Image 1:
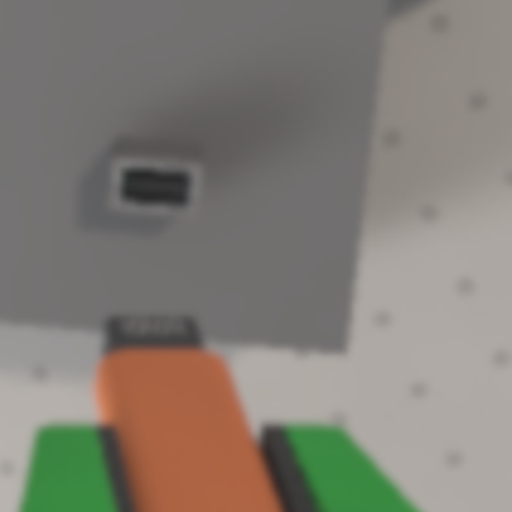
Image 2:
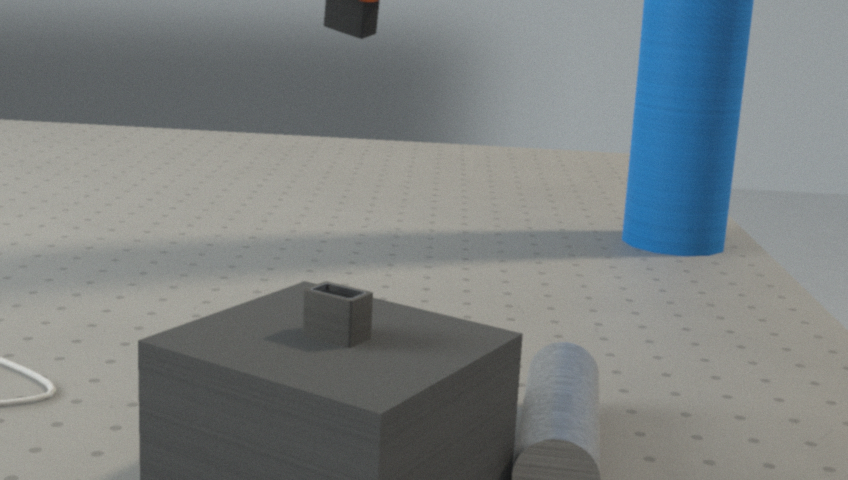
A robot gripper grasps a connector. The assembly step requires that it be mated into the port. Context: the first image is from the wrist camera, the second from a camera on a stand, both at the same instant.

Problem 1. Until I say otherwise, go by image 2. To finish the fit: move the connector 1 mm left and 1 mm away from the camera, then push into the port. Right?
Not yet. That move goes the wrong way. Tilt the connector's tail end 3° left and 14° away from the camera, pivoting on its leading end. Move the connector 1 mm left and 1 mm toward the camera. Then slide it straight in.

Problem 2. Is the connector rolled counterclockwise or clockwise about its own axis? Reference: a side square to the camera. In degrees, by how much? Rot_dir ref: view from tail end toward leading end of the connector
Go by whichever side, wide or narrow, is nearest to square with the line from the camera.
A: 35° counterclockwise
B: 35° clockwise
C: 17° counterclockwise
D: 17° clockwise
B
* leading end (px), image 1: (148, 336)
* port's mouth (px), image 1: (155, 187)
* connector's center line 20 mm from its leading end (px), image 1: (175, 431)
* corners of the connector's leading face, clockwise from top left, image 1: (104, 315), (196, 315), (191, 356), (101, 356)
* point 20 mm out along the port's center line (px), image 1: (153, 226)
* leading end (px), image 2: (349, 30)
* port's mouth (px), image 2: (338, 291)
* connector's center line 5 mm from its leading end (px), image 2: (351, 10)
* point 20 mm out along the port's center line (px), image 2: (340, 215)
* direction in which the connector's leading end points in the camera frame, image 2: [-0.12, 0.87, 0.47]
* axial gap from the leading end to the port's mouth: 66 mm
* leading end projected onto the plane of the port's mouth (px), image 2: (341, 289)
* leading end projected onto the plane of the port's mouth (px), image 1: (155, 179)

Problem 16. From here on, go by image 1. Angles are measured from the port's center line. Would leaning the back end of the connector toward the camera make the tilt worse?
No

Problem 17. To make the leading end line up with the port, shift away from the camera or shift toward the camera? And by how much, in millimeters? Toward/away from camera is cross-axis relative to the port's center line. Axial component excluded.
1 mm away
